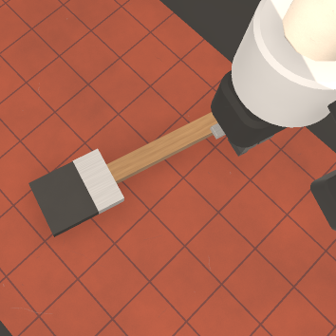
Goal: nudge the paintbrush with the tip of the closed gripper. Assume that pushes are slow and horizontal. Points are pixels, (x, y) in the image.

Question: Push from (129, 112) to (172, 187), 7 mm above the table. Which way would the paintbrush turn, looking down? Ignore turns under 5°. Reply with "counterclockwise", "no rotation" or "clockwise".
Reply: clockwise
